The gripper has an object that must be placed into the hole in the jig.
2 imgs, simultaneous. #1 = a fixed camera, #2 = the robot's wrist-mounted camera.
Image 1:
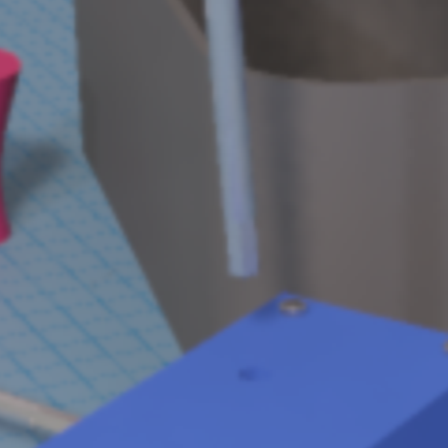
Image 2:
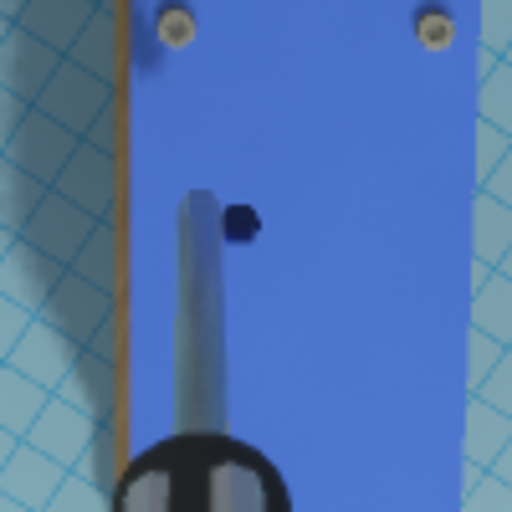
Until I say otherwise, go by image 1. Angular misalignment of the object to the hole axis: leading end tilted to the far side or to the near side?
Far side

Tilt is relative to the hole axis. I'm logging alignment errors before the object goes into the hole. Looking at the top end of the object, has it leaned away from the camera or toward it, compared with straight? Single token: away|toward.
toward

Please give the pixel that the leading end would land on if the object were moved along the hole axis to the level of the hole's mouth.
[247, 355]

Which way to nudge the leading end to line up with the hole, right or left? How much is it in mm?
Right, 1.1 mm

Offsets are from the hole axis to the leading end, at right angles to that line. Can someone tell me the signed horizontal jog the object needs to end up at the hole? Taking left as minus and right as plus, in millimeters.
+1.1 mm

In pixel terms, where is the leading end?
[244, 271]

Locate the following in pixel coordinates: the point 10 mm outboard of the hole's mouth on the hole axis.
[253, 316]

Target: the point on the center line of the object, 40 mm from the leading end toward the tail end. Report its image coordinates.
[224, 34]

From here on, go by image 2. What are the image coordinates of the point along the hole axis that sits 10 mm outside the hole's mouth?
[240, 243]

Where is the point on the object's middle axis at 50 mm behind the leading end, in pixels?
[200, 374]

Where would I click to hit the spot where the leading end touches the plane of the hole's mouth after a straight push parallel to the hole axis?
[200, 180]

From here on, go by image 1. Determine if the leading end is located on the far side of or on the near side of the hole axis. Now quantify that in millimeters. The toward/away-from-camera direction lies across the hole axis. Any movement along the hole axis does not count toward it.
Far side, 7.2 mm

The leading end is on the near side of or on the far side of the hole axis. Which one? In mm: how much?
Far side, 7.2 mm

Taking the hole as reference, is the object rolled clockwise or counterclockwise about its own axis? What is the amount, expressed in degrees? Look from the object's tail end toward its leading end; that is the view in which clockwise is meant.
Can't tell exactly from this view: probably between 12 degrees clockwise and 18 degrees counterclockwise. A closer look or another angle would help.

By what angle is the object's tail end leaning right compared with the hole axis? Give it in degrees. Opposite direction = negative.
-3

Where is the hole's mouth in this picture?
[254, 374]

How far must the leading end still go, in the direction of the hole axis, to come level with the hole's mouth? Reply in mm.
14.6 mm

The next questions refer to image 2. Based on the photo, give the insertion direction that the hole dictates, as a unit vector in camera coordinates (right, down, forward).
[0.01, -0.24, 0.97]

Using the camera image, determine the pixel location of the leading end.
[199, 206]

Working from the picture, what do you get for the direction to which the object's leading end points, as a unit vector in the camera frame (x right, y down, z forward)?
[0.01, -0.34, 0.94]

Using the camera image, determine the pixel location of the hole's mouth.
[239, 224]
